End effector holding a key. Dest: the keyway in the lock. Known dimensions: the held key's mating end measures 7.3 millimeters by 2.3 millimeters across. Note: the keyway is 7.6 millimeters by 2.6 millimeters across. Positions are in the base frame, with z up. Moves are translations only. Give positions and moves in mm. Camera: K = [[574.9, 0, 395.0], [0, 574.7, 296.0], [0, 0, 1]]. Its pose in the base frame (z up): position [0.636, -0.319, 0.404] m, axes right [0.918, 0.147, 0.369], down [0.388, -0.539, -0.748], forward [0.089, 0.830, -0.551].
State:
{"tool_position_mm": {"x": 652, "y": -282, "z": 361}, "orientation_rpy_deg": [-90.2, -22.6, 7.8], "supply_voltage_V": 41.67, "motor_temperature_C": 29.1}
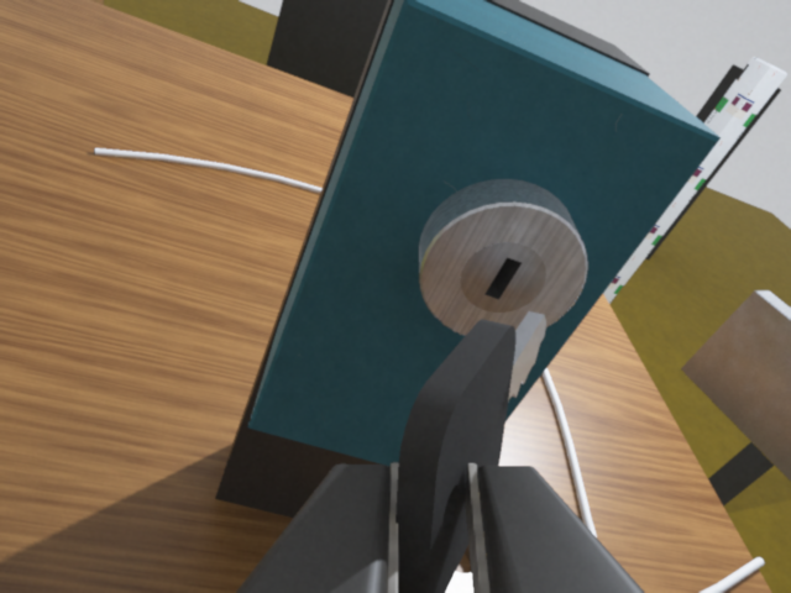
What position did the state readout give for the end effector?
{"x": 652, "y": -282, "z": 361}

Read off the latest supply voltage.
41.67 V

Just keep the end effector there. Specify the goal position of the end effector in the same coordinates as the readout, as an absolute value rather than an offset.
{"x": 652, "y": -282, "z": 361}

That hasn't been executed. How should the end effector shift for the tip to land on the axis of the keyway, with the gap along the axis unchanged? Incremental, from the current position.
{"x": -6, "y": -1, "z": 3}
